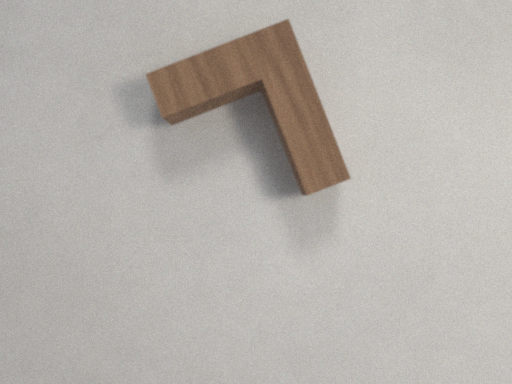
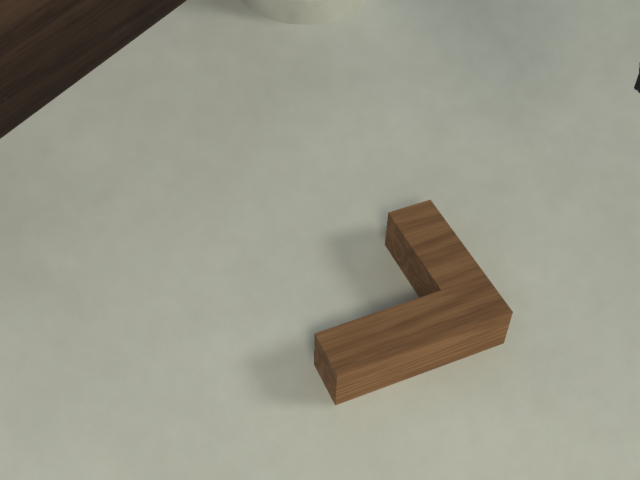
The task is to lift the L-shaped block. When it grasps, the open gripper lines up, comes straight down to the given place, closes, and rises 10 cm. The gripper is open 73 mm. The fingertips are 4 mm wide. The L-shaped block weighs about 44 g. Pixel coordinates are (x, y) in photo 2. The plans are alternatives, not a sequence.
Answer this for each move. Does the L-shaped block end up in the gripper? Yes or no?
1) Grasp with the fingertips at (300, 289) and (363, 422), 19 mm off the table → Yes
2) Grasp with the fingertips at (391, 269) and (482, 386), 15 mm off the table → Yes
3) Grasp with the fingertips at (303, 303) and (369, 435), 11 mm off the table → Yes
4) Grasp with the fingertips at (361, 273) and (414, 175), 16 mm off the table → No
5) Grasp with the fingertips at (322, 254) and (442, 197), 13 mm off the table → No
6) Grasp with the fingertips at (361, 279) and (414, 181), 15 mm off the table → No
